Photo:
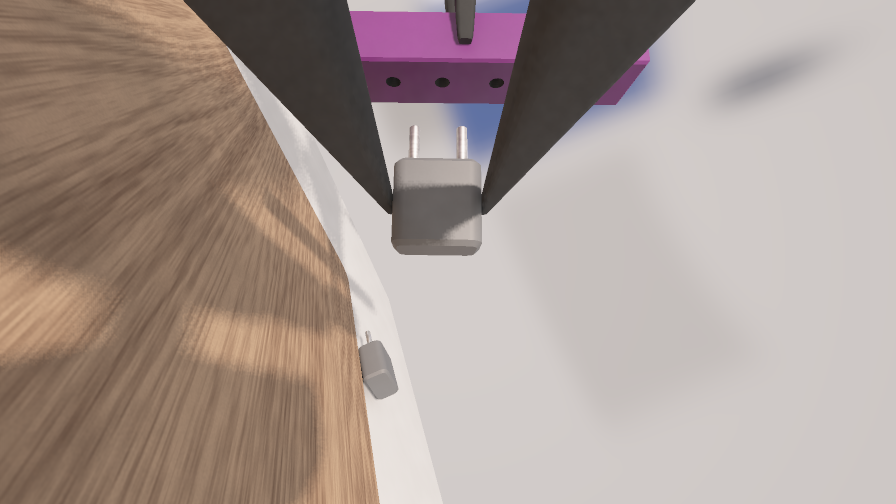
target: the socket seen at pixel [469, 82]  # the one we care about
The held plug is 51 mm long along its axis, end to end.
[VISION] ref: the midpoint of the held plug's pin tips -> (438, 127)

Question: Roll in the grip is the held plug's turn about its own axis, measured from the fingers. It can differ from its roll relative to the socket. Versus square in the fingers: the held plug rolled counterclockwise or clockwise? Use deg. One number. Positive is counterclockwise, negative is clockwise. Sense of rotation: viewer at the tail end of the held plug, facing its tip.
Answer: 0
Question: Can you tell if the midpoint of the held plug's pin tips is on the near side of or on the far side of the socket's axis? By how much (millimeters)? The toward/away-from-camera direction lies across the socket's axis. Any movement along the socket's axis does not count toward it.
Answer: 21.8 mm to the far side
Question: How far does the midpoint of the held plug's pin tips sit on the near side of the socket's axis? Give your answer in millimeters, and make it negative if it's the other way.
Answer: -21.8
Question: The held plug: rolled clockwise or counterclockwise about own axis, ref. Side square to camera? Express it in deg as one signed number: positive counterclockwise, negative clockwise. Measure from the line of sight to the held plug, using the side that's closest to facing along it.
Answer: 0
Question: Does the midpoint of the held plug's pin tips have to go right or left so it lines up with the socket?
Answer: Right
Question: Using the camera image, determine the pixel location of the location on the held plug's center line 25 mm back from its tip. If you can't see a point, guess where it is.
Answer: (437, 185)
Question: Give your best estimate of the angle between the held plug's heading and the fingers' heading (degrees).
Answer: 94
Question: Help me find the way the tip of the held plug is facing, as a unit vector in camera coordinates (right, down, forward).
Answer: [0.01, -0.98, 0.21]
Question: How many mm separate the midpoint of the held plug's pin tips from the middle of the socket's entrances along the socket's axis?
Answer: 4.0 mm
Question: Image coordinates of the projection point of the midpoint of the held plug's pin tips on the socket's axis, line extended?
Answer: (469, 93)
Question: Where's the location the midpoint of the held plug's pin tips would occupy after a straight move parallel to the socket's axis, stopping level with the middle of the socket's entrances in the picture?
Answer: (438, 119)
